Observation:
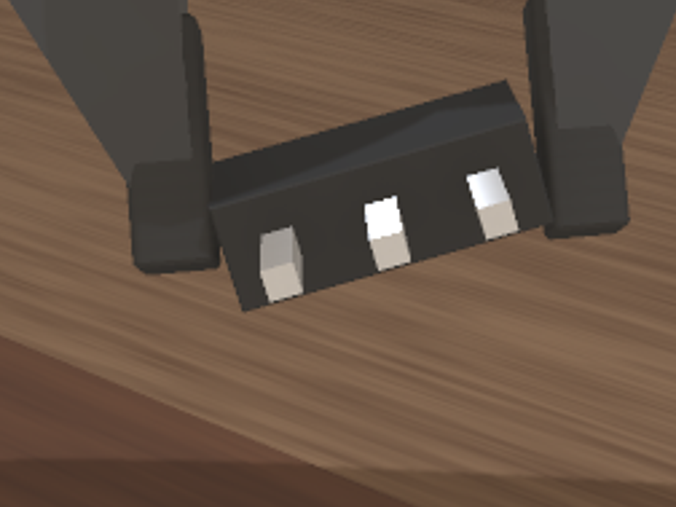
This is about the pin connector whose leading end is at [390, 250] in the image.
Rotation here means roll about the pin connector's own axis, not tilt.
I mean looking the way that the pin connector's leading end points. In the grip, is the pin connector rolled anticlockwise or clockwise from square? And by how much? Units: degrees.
Clockwise, 12°

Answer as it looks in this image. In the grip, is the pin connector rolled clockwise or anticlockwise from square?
Anticlockwise

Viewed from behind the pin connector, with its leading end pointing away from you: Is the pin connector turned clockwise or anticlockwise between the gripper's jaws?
Clockwise
